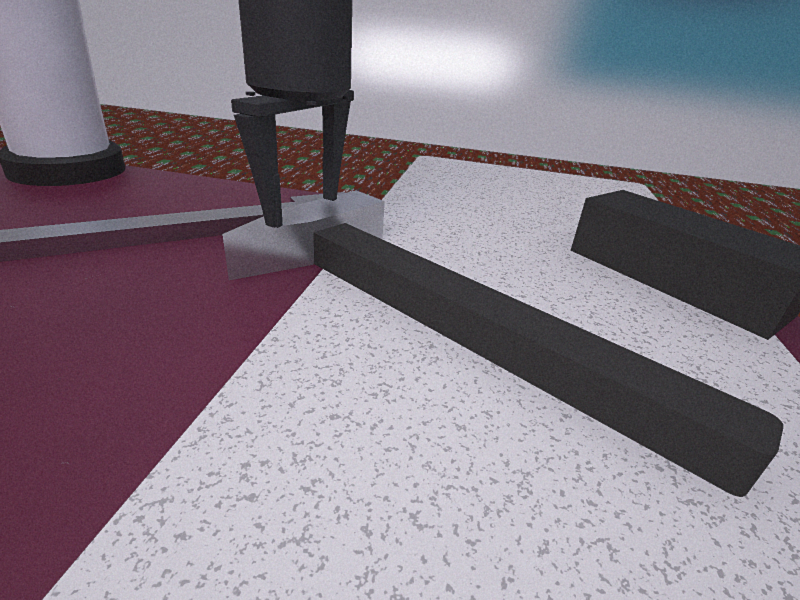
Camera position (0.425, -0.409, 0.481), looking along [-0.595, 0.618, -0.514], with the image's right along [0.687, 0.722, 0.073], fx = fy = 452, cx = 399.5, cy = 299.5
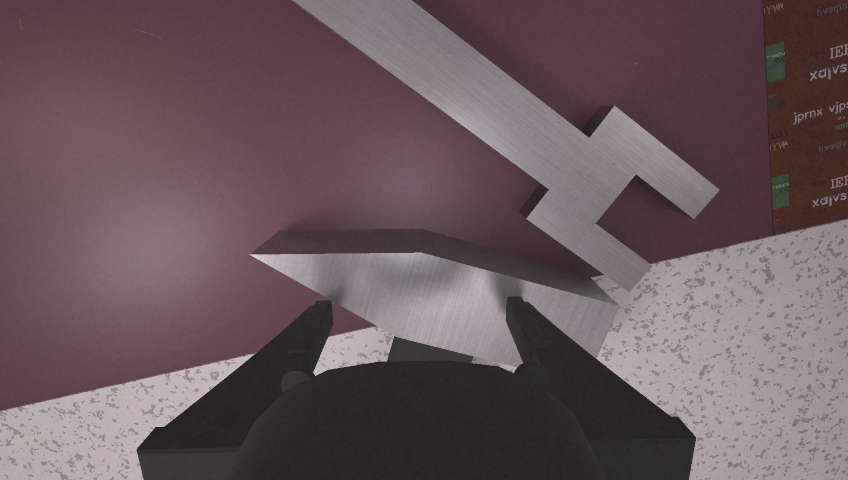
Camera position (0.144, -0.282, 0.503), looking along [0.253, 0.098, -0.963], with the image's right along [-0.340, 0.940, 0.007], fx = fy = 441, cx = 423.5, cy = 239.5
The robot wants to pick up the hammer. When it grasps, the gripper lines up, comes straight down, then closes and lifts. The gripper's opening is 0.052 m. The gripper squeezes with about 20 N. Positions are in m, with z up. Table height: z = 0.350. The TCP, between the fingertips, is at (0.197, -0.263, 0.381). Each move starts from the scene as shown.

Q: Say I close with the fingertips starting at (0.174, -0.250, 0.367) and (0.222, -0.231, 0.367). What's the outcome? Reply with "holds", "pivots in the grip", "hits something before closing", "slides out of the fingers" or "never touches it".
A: holds

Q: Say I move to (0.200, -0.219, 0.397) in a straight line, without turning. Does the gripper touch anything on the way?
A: No

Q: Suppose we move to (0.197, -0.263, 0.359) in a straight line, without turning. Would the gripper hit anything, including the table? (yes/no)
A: yes

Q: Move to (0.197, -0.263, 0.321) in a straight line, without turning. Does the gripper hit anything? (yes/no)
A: yes
